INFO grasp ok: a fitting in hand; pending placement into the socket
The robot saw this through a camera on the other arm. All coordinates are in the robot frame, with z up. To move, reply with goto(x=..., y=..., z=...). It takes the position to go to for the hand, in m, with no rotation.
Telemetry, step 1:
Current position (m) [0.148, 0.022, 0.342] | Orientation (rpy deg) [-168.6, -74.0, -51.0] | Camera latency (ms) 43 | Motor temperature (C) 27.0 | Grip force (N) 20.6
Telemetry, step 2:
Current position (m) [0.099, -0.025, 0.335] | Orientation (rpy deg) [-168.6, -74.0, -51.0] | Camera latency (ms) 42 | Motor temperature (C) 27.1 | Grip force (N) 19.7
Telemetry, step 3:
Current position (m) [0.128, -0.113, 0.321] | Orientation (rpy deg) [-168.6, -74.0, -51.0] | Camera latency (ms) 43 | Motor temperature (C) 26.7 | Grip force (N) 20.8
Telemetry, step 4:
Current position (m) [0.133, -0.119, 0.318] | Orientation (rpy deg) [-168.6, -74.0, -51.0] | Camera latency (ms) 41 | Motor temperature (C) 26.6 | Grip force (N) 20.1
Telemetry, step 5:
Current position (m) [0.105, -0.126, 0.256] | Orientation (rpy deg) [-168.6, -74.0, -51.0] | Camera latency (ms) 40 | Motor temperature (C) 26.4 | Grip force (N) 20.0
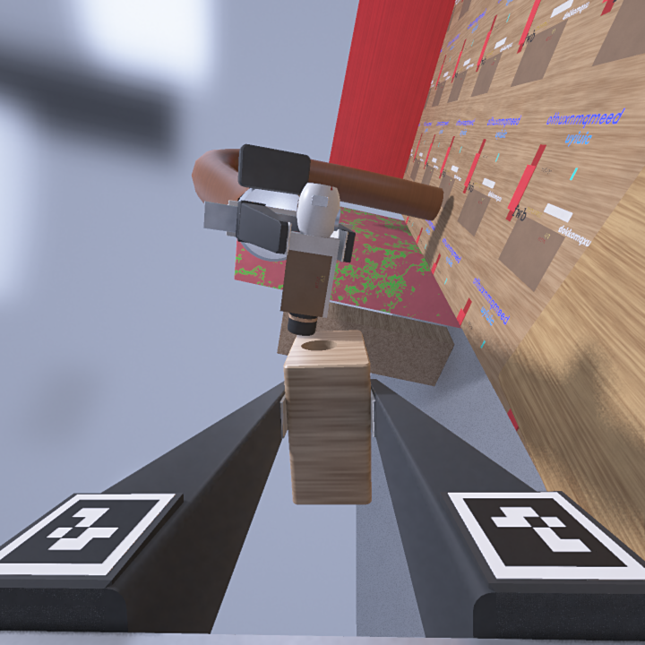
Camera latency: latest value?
40 ms
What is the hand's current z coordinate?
0.256 m
